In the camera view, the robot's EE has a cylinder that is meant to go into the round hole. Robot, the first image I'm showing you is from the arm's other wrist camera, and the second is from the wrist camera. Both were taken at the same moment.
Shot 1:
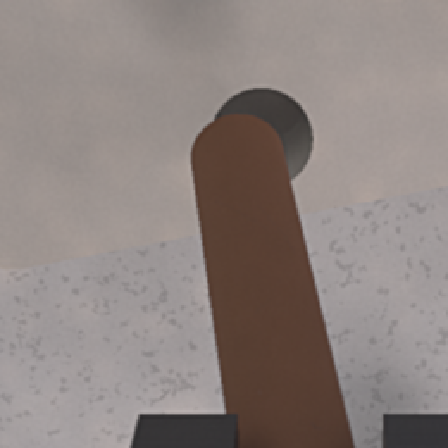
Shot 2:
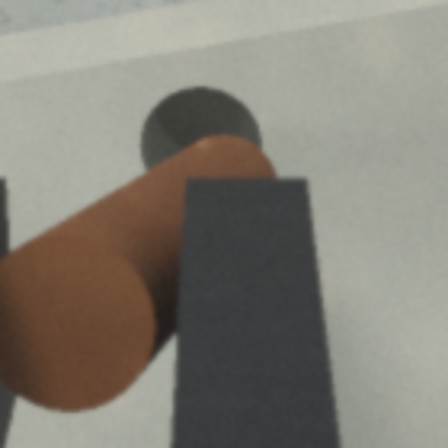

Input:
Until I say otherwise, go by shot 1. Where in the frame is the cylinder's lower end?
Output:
(237, 157)
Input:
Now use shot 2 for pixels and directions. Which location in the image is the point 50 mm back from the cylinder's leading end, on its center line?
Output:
(156, 247)
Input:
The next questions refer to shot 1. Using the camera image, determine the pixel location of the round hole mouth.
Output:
(261, 140)
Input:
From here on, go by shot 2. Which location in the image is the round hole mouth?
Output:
(201, 146)
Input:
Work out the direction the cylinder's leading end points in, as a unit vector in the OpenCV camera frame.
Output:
[0.14, -0.14, 0.98]
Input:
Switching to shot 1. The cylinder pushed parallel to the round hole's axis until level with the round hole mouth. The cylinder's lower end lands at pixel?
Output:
(238, 128)
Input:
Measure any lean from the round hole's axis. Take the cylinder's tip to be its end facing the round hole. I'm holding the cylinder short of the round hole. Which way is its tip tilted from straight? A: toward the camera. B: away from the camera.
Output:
A
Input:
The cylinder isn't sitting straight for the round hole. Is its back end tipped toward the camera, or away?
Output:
Away
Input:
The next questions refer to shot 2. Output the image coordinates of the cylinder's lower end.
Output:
(224, 189)
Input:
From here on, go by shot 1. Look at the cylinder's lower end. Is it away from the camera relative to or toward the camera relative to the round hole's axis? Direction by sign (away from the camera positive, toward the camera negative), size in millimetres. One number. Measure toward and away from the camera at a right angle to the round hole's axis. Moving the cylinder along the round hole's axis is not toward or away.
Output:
-1.9
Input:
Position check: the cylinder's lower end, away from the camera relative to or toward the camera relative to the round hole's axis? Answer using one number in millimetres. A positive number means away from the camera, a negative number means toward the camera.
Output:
-1.9
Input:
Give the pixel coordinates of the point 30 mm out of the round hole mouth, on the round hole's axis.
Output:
(262, 210)
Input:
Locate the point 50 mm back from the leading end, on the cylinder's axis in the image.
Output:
(276, 365)
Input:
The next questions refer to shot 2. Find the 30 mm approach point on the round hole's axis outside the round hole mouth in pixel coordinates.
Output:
(188, 214)
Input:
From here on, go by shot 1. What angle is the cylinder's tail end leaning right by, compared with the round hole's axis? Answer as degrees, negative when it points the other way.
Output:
6
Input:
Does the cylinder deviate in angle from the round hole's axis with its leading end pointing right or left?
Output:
Left
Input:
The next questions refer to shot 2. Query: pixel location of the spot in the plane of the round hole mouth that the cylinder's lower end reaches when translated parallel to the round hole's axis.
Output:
(228, 160)
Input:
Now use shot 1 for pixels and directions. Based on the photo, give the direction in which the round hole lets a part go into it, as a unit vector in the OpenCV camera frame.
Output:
[-0.04, -0.60, 0.80]
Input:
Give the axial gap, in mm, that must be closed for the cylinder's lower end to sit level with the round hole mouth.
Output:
13.6 mm
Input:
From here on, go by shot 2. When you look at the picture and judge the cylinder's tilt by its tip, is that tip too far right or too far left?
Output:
The tip is too far right.
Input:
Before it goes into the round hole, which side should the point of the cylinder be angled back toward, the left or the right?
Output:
It should be angled back toward the left.
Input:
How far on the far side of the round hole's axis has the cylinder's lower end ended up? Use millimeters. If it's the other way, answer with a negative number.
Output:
1.4
